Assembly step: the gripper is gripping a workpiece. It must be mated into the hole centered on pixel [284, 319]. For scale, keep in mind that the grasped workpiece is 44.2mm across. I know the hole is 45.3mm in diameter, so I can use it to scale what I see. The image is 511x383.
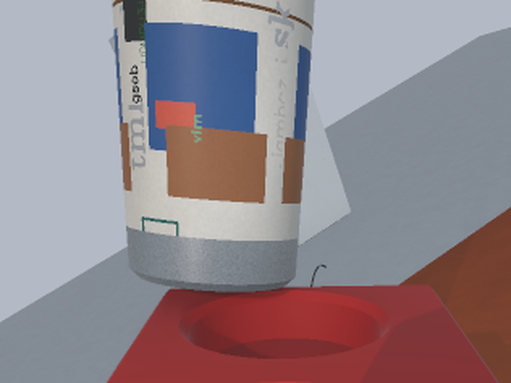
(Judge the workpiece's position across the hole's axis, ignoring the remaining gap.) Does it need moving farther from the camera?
No.
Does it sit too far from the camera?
Yes.
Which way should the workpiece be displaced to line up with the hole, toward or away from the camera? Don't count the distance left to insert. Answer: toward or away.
toward
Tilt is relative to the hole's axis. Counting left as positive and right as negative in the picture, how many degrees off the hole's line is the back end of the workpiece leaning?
-6°
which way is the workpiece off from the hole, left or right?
left
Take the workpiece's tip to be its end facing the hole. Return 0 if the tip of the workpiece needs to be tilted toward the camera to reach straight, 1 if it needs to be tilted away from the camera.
1
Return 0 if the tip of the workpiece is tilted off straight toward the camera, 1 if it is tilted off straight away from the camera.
0
